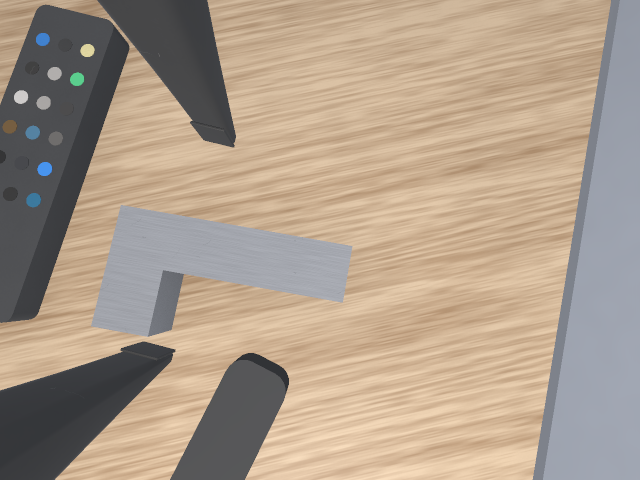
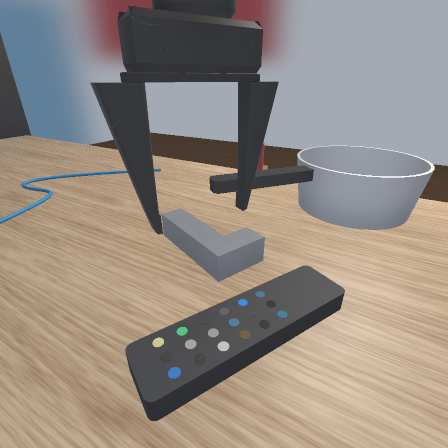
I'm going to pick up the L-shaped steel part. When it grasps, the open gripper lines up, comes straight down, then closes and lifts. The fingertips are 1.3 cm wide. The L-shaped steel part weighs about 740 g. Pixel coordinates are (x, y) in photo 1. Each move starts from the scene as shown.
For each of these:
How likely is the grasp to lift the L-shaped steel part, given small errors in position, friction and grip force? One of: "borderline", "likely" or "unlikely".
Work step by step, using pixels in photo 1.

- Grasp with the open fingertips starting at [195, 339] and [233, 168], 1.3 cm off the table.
Way in: clear.
The fingers overlap it by 1.4 cm from their tips.
Width at the pads: 2.5 cm
Once gripped, the pads press on it head-on.
Weight: about 740 g
Center of mass: [216, 264], 0.6 cm horizontally from the middle of where it's gripped
The pads can hold that.
Answer: likely

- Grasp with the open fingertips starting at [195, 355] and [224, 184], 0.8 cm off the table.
Way in: clear.
The fingers overlap it by 1.9 cm from their tips.
Width at the pads: 2.5 cm
Once gripped, the pads press on it head-on.
Weight: about 740 g
Center of mass: [216, 264], 0.6 cm horizontally from the middle of where it's gripped
The pads can hold that.
Answer: likely
